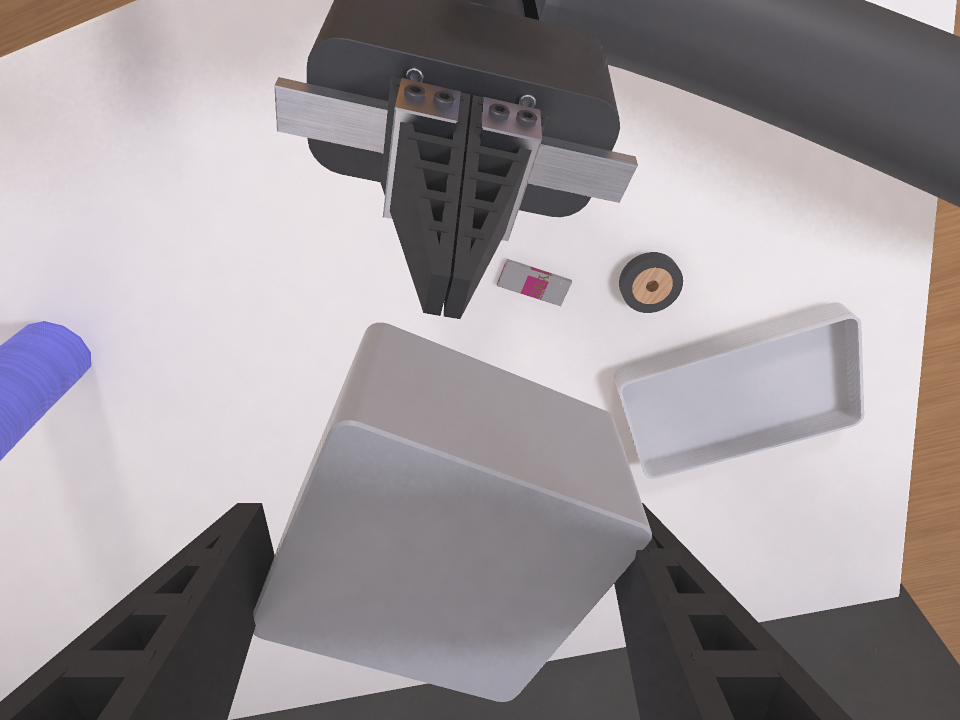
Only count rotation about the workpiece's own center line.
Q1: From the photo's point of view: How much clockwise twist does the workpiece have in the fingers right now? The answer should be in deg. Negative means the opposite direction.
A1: 25
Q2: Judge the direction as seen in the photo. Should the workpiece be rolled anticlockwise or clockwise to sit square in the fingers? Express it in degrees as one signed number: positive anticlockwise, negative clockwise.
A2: 25
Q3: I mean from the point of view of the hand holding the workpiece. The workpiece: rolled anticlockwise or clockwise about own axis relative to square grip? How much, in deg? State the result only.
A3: Clockwise, 25°
